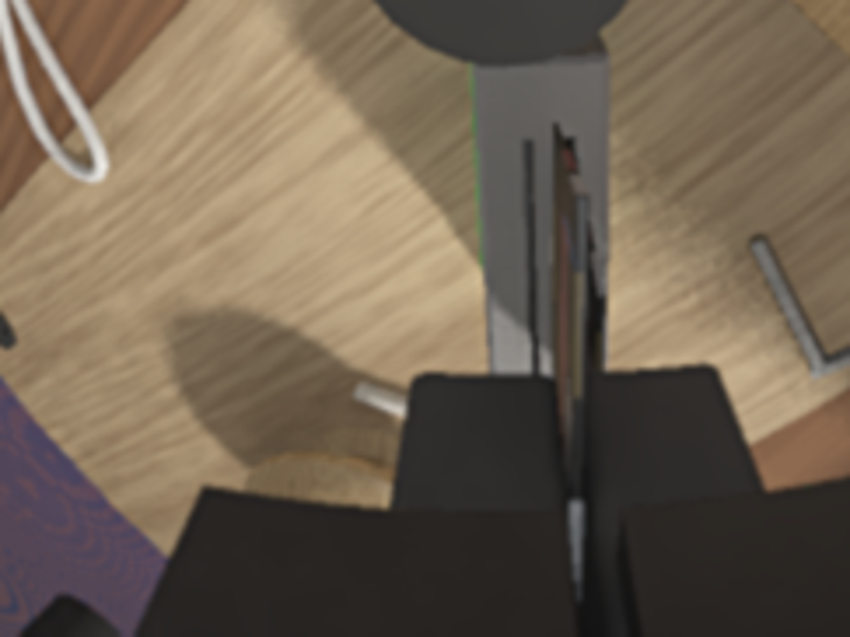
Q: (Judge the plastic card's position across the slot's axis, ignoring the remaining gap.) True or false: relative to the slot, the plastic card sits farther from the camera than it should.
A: False
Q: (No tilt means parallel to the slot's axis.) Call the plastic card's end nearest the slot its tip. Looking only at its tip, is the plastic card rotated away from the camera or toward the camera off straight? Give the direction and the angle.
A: Away from the camera, 17.8°
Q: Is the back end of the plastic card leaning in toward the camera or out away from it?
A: toward
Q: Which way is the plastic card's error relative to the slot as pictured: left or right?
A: Right
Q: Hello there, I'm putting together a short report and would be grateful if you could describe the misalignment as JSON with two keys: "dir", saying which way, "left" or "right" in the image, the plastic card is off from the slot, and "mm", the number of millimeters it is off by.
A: {"dir": "right", "mm": 3.9}
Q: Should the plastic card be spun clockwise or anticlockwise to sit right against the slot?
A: anticlockwise
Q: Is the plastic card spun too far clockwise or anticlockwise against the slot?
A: clockwise
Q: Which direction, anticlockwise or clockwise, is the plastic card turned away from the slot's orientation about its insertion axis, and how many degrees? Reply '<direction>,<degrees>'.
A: clockwise,2.0
